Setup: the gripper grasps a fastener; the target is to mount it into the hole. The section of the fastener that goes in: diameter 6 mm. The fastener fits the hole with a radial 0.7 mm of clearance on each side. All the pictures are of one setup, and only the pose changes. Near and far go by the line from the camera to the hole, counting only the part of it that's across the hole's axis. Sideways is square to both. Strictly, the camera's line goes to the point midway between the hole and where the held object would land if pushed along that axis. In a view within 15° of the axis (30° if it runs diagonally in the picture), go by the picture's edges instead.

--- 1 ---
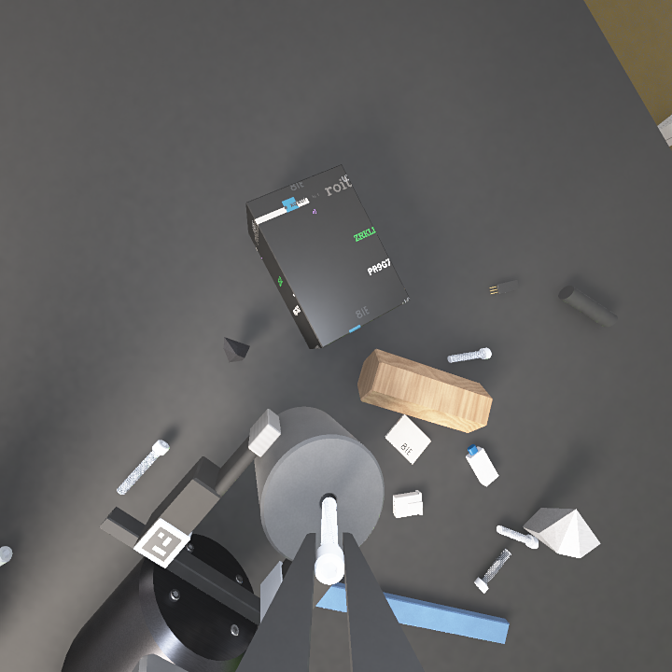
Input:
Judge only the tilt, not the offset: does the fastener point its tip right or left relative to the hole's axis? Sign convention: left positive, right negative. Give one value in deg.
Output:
-14
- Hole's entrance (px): (328, 502)
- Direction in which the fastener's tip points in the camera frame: [-0.01, 0.02, 1.00]

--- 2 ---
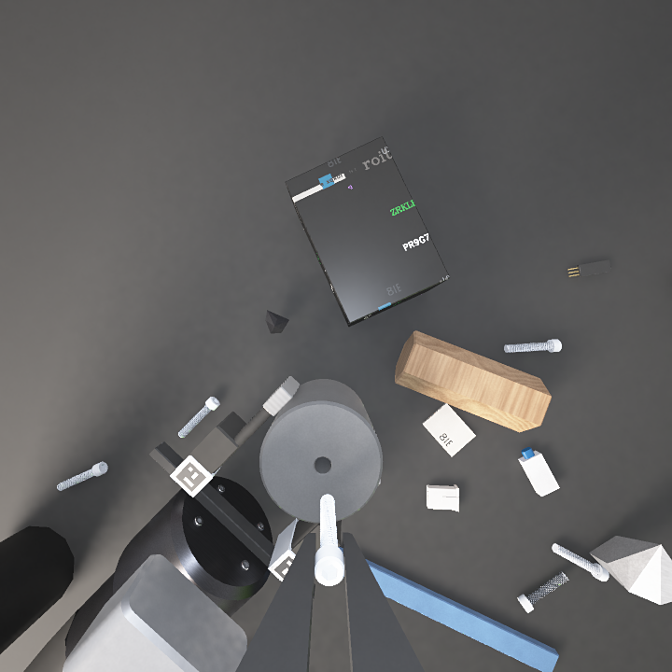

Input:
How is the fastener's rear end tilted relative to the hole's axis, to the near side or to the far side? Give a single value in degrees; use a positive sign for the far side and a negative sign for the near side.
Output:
+1

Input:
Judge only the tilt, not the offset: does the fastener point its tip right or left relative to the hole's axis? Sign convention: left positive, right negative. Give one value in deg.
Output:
+1
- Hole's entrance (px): (322, 465)
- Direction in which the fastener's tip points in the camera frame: [-0.03, -0.04, 1.00]
